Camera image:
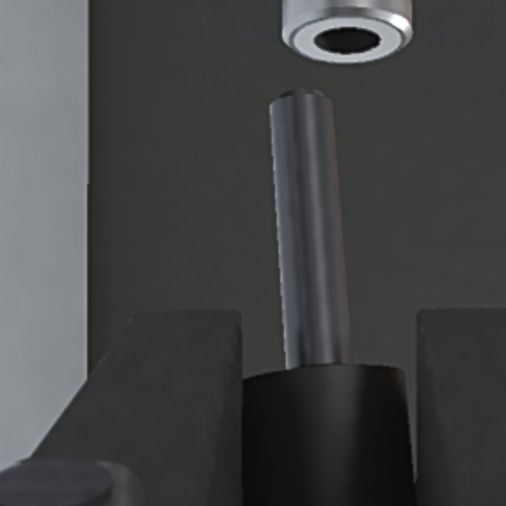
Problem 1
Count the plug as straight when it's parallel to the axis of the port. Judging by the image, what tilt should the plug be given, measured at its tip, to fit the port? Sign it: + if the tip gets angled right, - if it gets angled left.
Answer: 3.9°
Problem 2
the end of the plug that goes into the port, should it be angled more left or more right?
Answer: right
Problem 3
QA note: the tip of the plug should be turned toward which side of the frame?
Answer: Right
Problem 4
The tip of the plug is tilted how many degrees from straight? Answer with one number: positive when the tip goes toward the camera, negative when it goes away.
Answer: +2.7°
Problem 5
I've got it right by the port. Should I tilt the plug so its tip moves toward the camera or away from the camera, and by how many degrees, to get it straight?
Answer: Tip away from the camera, 2.7°
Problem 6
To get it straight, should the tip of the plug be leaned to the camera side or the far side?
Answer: Lean it 2.7° to the far side.
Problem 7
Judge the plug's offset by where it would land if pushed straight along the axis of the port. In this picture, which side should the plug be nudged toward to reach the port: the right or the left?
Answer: It should be nudged toward the right.
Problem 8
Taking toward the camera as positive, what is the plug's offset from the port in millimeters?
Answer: -0.8 mm
